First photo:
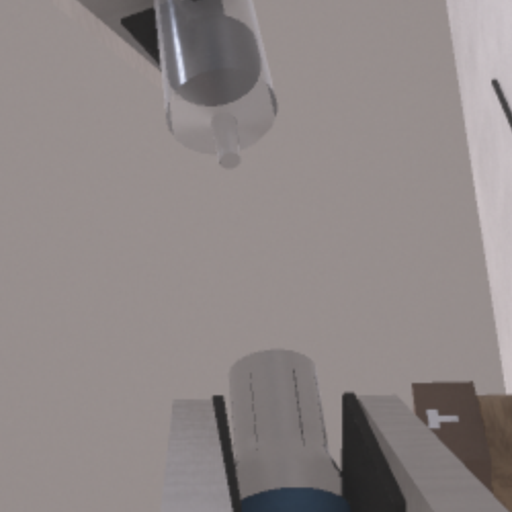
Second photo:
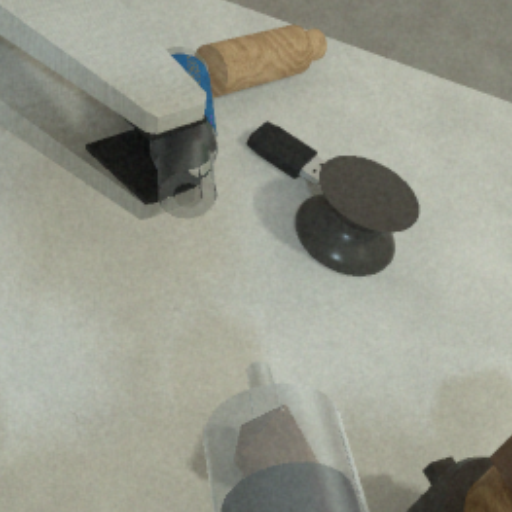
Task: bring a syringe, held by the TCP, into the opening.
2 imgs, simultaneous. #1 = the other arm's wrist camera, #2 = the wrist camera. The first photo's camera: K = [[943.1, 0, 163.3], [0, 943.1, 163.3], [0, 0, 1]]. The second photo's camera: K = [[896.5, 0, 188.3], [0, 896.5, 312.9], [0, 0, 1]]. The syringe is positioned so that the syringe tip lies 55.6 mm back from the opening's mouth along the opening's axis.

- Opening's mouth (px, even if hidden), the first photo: (272, 373)
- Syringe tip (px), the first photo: (229, 160)
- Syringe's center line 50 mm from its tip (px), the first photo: (205, 19)
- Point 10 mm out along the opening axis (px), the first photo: (265, 319)
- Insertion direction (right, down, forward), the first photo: [0.02, 0.71, -0.70]
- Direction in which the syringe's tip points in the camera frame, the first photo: [0.06, 0.68, -0.73]
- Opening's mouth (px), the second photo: (187, 195)
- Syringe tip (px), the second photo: (258, 369)
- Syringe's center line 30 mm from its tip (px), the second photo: (287, 503)
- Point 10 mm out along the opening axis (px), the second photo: (189, 222)
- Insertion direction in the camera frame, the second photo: [-0.05, -0.69, 0.72]
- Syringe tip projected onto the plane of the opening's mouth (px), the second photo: (233, 189)
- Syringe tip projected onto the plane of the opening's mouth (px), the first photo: (253, 409)

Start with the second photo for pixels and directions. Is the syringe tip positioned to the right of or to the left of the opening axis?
Right

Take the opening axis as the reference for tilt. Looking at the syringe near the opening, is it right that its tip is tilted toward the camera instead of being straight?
No

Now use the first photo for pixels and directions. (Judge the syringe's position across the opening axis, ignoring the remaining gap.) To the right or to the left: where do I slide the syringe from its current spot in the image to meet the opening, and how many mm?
To the right, 3 mm

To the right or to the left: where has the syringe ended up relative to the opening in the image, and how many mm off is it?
To the left, 3 mm
